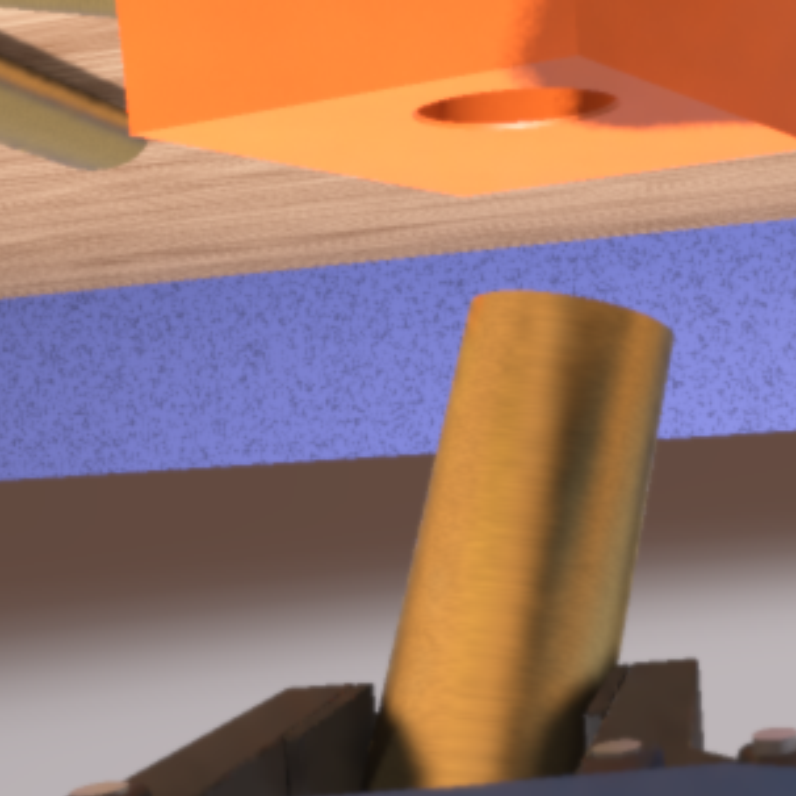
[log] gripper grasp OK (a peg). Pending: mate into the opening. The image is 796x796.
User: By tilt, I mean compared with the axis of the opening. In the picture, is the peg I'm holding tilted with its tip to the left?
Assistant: No
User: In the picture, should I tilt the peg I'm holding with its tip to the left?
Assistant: Yes
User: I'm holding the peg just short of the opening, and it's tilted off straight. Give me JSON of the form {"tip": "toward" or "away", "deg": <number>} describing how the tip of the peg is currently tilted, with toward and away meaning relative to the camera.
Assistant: {"tip": "away", "deg": 19}
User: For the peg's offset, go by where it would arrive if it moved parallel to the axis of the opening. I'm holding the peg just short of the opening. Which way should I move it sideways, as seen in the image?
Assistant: Left.
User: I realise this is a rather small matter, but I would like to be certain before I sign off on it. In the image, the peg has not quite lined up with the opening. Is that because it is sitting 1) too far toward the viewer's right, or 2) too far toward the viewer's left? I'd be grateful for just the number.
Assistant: 1
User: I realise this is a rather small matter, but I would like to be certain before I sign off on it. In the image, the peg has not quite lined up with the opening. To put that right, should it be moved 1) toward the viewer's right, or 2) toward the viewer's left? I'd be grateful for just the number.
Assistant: 2
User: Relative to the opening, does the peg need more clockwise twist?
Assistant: No.
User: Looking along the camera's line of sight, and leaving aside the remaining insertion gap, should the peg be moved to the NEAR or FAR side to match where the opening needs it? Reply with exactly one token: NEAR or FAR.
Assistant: FAR
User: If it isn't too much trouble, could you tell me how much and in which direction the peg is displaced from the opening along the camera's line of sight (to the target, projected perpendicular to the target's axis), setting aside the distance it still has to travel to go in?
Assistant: 13 mm toward the camera
